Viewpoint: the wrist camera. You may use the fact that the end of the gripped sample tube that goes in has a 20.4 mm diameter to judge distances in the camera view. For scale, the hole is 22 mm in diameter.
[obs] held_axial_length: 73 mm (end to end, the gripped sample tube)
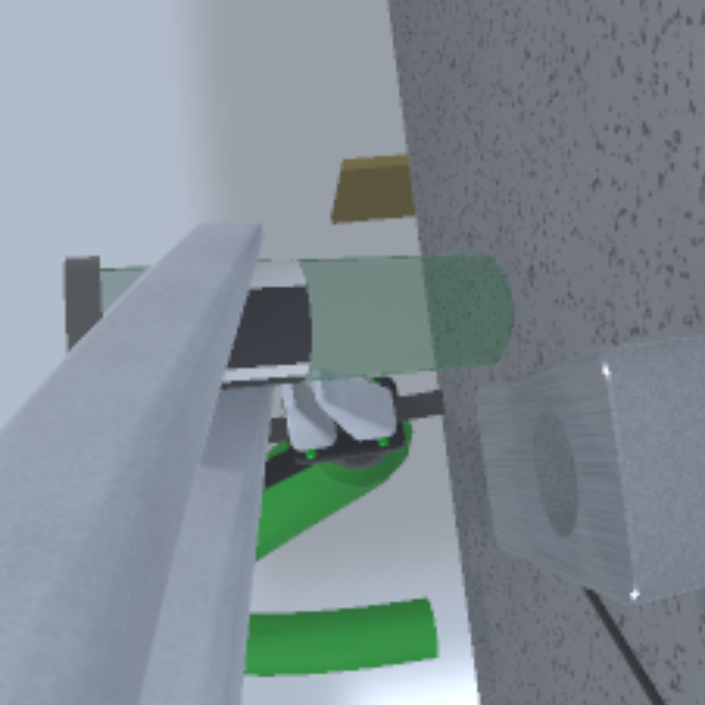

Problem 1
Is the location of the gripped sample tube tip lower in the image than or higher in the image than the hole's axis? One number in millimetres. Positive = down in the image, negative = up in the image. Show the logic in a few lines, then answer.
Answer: Tip at [488, 309], hole at [554, 473]
Gap along the axis ≈ 4.0 mm
Pushed straight in, it lands at [508, 307]
Its miss has a component of 170.8 px up in the image
Scale that way ≈ 5.71 px/mm
Offset = 170.8 / 5.71 = 29.9 mm
Answer: -29.9
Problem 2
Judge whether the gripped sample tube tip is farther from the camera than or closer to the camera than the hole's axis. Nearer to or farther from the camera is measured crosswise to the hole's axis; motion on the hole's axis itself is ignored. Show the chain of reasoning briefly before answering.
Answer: Tip at [488, 309], hole at [554, 473]
Gap along the axis ≈ 4.0 mm
Pushed straight in, it lands at [508, 307]
Its miss has a component of 22.7 px farther from the camera
Scale that way ≈ 1.69 px/mm
Offset = 22.7 / 1.69 = 13.4 mm
Answer: Farther
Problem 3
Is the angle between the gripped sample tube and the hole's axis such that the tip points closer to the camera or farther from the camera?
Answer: Farther
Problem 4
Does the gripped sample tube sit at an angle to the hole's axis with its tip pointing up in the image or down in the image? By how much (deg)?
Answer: Down, 1 degree
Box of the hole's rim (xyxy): [533, 408, 578, 537]
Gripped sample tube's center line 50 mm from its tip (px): [213, 326]
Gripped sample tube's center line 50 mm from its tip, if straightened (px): [212, 340]
